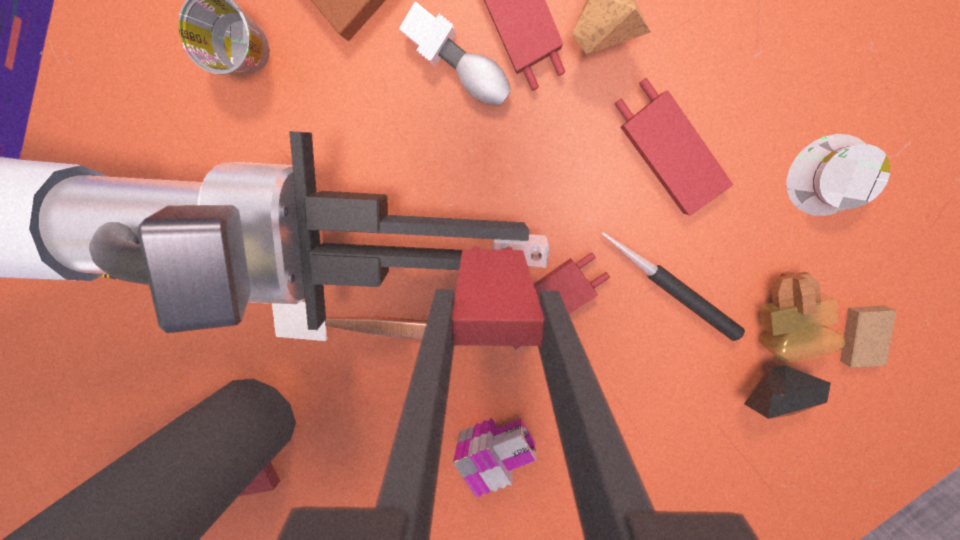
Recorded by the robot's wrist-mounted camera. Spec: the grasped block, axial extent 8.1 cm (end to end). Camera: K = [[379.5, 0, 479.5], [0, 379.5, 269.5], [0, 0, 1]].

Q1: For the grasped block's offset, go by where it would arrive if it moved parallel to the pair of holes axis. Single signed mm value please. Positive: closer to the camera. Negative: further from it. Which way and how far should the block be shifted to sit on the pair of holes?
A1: -0.9

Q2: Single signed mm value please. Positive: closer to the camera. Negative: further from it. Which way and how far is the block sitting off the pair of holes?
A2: 0.9

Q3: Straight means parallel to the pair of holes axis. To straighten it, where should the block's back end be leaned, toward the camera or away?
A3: It should be leaned toward the camera.

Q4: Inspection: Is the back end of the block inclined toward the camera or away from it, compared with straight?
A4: The back end is inclined 2.8° away from the camera.

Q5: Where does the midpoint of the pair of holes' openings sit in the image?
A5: [520, 254]

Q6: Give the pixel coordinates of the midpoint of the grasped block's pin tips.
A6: [492, 250]

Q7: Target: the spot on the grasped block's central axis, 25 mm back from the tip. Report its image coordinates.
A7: [493, 268]

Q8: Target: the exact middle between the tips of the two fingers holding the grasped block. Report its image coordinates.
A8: [496, 315]

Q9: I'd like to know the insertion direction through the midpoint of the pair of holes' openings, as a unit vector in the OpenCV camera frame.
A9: [0.11, -0.31, 0.94]

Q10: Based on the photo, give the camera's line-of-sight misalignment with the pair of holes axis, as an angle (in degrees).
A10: 15.9

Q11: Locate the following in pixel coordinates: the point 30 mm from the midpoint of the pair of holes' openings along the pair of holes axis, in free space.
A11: [519, 273]

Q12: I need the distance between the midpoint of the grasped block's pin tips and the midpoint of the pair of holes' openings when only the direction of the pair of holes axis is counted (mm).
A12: 2.4

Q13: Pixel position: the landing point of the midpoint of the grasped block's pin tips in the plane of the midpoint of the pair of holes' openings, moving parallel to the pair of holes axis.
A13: [492, 249]

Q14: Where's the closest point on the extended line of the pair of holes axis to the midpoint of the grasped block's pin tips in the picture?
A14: [520, 256]
